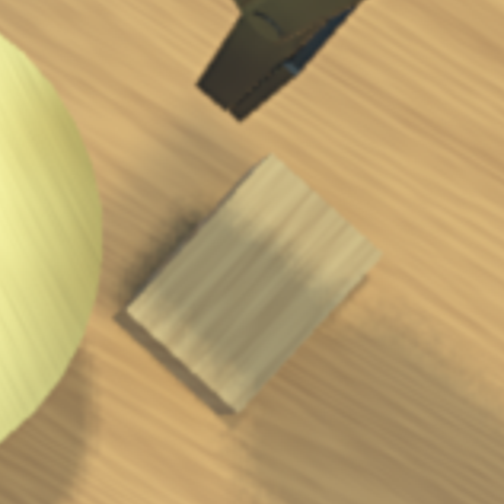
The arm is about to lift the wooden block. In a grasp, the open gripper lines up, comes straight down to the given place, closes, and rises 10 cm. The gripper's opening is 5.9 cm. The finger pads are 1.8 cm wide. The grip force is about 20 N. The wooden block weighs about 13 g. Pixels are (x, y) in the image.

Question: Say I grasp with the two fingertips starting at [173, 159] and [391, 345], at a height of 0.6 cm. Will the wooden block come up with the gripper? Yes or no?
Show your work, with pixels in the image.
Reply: Way in: clear.
The fingers overlap it by 1.0 cm from their tips.
Width at the pads: 3.0 cm
Once gripped, the pads press on it head-on.
Weight: about 13 g
Center of mass: [244, 287], 1.1 cm horizontally from the middle of where it's gripped
The pads can hold that.
Answer: Yes
